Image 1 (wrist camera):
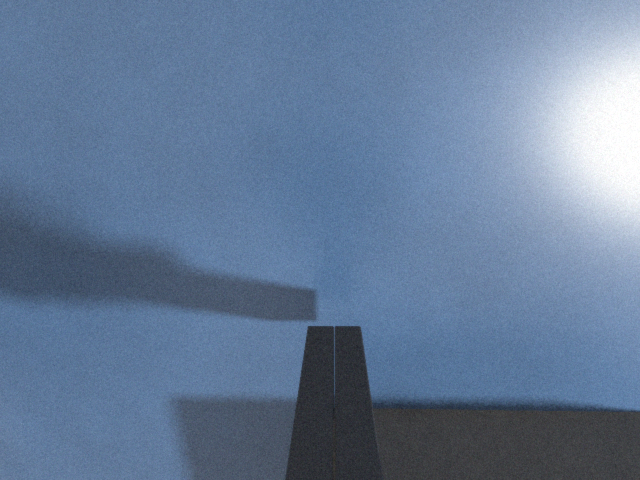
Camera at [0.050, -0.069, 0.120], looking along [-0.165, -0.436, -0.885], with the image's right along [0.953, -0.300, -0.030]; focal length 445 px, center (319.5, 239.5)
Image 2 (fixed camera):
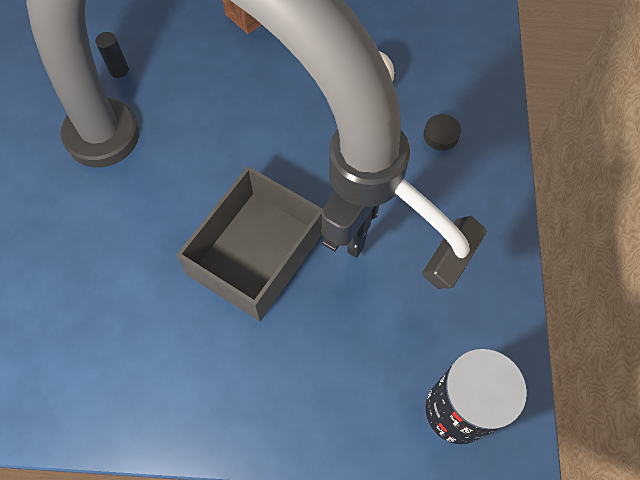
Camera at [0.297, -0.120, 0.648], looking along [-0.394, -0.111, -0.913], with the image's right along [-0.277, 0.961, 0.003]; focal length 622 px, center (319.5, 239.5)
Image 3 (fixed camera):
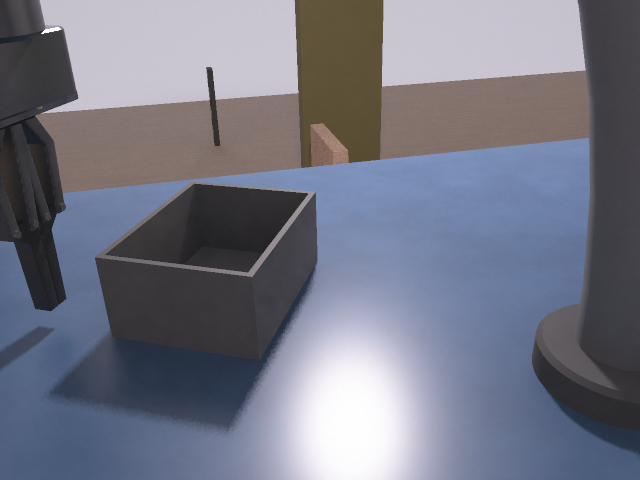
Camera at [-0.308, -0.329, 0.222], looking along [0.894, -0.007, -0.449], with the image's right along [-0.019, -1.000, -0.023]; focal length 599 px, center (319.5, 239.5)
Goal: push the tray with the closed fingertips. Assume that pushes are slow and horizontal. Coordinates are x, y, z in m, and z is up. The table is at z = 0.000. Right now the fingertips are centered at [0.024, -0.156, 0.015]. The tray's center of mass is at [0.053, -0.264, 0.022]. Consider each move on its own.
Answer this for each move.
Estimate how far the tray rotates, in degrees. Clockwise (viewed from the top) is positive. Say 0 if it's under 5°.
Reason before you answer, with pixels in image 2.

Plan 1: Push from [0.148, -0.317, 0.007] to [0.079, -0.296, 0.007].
Center of mass: [254, 245]
Path: [179, 316] to [220, 263]
Looking along the push, its line passes 0.024 m left of the center of mass.
Pushing on the left turns it clockwise.
Answer: 11

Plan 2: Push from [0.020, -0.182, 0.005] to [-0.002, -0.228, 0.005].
Center of mass: [254, 245]
Path: [333, 244] to [300, 217]
Looking along the push, its line passes 0.065 m right of the center of mass.
Pushing on the right turns it counterclockwise.
Answer: -22

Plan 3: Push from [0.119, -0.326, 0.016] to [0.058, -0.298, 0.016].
Center of mass: [254, 245]
Path: [180, 286] to [224, 243]
Looking along the push, its line passes 0.029 m left of the center of mass.
Pushing on the left turns it clockwise.
Answer: 18
